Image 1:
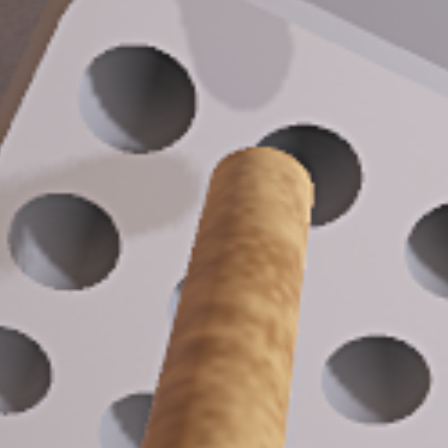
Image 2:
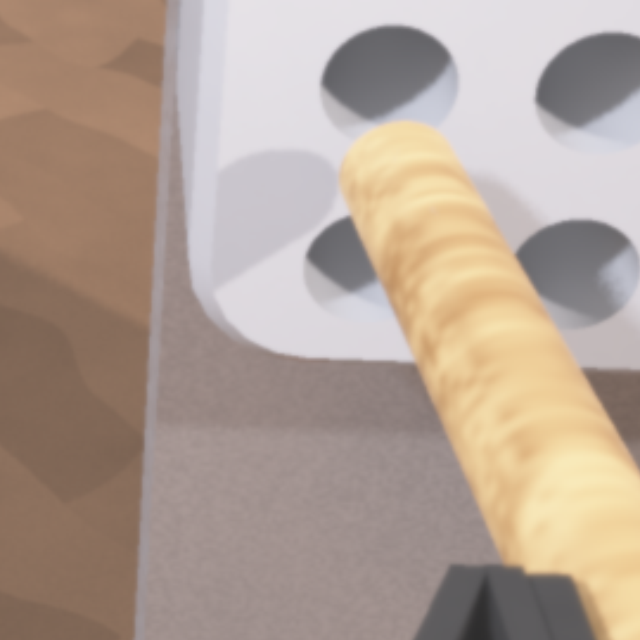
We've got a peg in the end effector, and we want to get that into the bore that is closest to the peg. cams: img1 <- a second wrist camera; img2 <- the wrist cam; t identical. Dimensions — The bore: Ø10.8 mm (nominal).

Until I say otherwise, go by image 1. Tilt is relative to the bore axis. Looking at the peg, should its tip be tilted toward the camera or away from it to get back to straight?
away
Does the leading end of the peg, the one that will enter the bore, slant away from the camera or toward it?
toward
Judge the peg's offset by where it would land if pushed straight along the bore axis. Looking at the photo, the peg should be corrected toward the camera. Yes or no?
No
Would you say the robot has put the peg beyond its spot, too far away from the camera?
No
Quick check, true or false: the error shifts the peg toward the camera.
True
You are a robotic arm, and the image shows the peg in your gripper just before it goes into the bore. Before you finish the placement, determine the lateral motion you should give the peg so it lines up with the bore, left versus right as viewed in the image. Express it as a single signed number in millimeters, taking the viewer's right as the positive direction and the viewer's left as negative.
+4 mm
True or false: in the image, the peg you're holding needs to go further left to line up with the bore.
False
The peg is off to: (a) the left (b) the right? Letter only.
a
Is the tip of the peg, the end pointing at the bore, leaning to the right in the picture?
Yes
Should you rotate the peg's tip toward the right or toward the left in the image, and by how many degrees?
Toward the left, 4°
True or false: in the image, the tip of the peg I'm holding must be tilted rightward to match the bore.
False
